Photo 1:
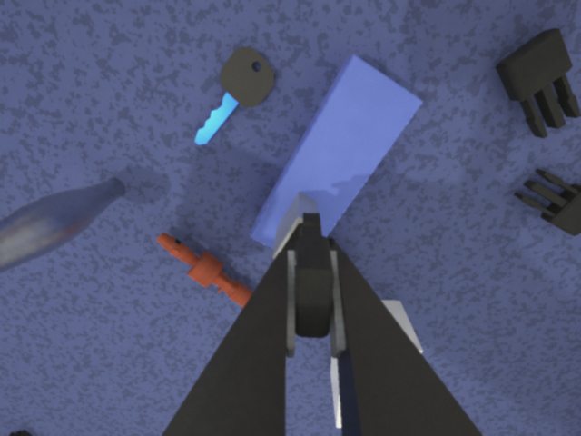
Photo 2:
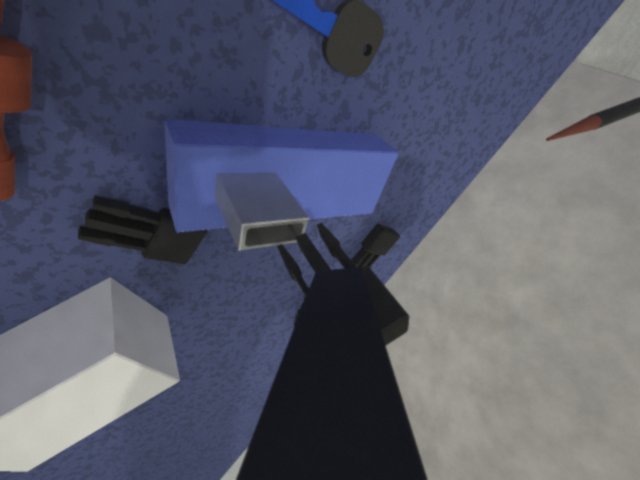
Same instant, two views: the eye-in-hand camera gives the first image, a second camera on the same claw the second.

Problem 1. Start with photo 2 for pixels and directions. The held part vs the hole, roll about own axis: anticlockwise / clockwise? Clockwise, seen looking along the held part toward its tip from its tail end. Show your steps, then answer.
Across its tip, its midline runs from (279, 251) to (323, 228)
Matched to the hole, that would run from (278, 243) to (322, 237)
So it's rolled about 29° anticlockwise
Final answer: Anticlockwise
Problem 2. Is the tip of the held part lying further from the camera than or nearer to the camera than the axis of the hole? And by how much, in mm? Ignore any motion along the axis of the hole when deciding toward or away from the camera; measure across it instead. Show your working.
Photo 2: tip at (301, 240), hole at (275, 234)
Photo 1: tip at (310, 232), hole at (295, 244)
Let g be the gap along the axis, d the offset away from photo 2's camera, and s the offset to the right in photo 2
s ≈ 5.8 mm
In photo 2 it looks 5.5 mm out along the axis: 0.73 g + 0.68 d - 0.03 s = 5.5
In photo 1 it looks 5.2 mm across the axis (right is positive): 0.99 d - 0.12 s = 5.2
Solving: g = 2.2 mm, d = 6.0 mm
Final answer: 6.0 mm further
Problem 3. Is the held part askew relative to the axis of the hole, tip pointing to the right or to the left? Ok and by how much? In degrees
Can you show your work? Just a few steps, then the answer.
Tip at (301, 240)
10 mm back along its center line: (316, 262)
If it were straight, that would be at (316, 262)
The difference has a component of 0.2 px to the right
At about 3.52 px/mm, that's 0.2 / 3.52 = 0.1 mm
Its tail end leans asin(0.1 / 10) = 1° that way, so its tip points to the left
Final answer: 1° left
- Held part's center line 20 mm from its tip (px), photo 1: (311, 263)
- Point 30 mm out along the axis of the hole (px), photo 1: (293, 298)
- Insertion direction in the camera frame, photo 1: [0.04, -0.42, 0.91]
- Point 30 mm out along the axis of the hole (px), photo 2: (323, 315)
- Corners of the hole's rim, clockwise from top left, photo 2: (247, 228), (304, 222), (299, 239), (244, 247)
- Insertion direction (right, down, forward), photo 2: [-0.46, -0.64, 0.61]
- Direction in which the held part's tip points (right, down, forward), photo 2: [-0.46, -0.63, 0.62]
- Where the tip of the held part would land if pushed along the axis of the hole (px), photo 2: (298, 235)
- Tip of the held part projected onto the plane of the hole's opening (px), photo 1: (310, 229)
